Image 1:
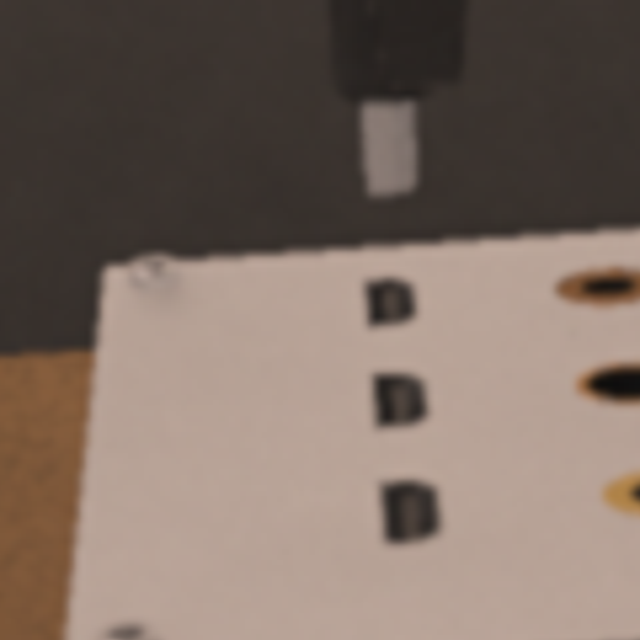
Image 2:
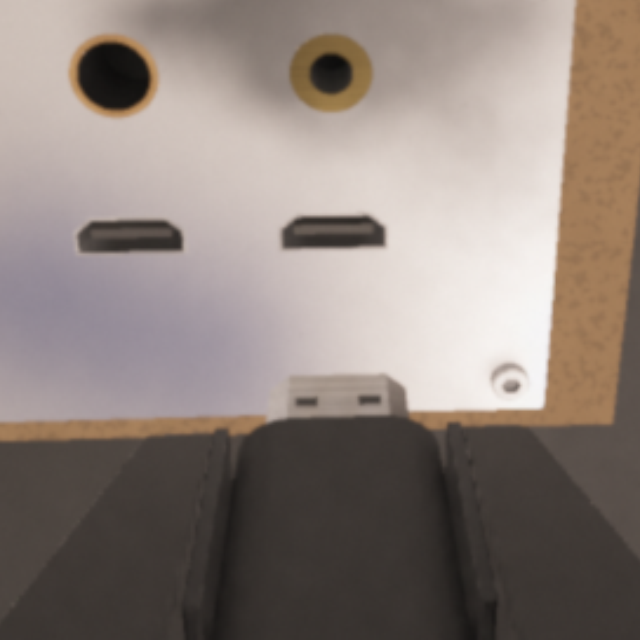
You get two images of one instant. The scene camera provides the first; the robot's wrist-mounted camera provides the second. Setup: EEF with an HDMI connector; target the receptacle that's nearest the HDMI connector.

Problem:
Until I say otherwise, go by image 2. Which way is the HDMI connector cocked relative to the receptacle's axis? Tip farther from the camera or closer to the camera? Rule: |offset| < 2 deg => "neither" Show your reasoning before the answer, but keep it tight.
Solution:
Tip at (338, 391)
20 mm back along its center line: (340, 555)
If it were straight, that would be at (340, 555)
The difference has a component of 0.1 px farther from the camera
At about 9.51 px/mm, that's 0.1 / 9.51 = 0.0 mm
Its back end leans asin(0.0 / 20) = 0° that way
So: neither
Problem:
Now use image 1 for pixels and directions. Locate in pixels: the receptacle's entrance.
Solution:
(411, 511)
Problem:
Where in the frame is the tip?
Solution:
(390, 169)
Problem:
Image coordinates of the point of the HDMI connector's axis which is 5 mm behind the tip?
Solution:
(387, 117)
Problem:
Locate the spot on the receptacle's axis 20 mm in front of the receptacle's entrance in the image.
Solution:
(399, 311)
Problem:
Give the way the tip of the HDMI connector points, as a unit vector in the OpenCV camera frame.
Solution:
[0.04, 0.96, 0.26]
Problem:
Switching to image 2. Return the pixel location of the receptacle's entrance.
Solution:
(333, 231)
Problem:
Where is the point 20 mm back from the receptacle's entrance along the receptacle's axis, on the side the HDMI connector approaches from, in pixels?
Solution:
(334, 313)
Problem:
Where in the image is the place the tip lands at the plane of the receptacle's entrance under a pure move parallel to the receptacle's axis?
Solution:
(335, 232)
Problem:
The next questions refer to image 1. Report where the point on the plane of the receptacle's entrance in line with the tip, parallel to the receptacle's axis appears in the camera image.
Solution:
(410, 512)
